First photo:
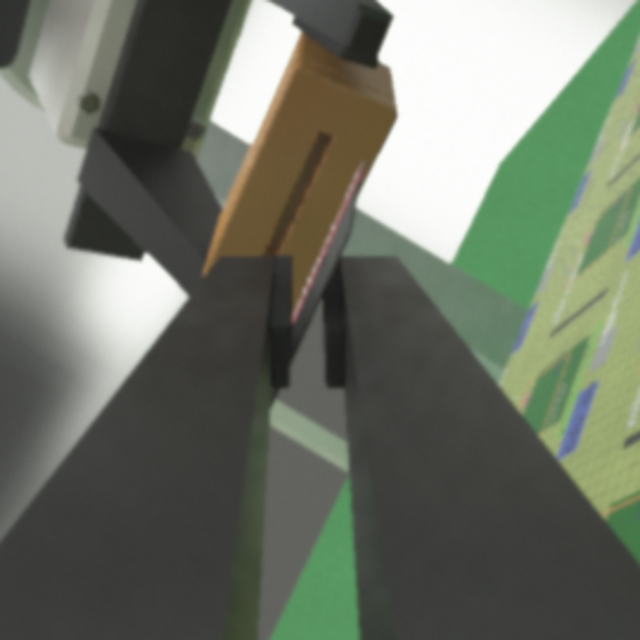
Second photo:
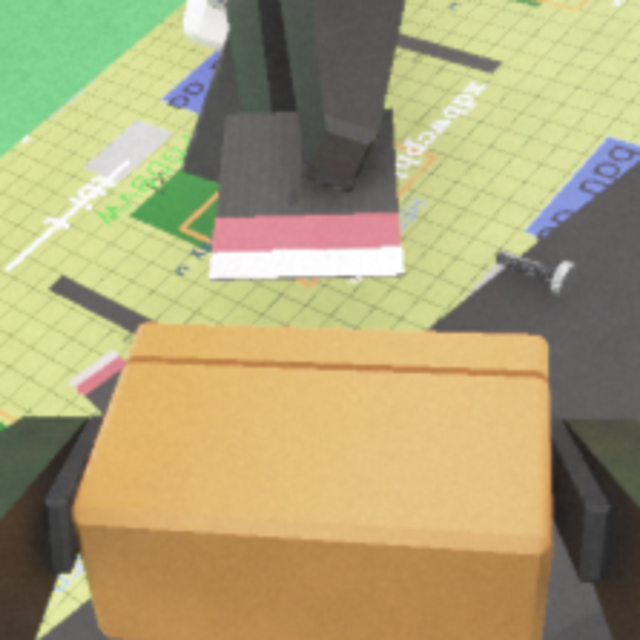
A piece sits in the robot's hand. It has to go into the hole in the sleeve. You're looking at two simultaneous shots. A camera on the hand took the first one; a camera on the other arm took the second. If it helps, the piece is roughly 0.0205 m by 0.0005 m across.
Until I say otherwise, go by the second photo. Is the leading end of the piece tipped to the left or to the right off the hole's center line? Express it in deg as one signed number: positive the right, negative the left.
7
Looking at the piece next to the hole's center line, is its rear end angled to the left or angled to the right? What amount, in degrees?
7 deg left
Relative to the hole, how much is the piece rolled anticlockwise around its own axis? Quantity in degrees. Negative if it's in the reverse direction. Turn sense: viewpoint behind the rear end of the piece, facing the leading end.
2
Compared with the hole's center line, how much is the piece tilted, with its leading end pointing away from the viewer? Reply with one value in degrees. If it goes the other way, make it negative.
5
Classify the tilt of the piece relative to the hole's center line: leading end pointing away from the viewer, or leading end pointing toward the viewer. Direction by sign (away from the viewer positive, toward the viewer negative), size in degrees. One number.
5
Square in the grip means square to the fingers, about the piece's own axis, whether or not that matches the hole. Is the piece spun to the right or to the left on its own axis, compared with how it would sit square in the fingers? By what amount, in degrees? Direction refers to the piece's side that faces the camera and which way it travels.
23 deg left
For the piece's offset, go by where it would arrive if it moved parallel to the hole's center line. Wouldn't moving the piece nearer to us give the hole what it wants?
Yes
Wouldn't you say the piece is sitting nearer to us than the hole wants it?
No
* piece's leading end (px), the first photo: (328, 239)
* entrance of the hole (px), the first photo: (295, 203)
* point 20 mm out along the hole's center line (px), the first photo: (287, 264)
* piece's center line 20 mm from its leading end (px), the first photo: (314, 295)
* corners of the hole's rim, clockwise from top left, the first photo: (321, 132), (333, 137), (271, 268), (259, 264)
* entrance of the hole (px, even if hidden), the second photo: (338, 394)
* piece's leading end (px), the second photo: (305, 277)
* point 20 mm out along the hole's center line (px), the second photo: (359, 267)
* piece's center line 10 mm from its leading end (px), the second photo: (306, 217)
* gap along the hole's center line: 22.0 mm
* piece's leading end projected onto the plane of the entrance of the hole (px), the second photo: (275, 414)
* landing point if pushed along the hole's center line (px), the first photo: (331, 173)
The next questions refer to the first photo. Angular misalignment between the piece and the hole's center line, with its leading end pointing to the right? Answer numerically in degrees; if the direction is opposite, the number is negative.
4
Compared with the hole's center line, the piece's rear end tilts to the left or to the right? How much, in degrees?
4 deg left
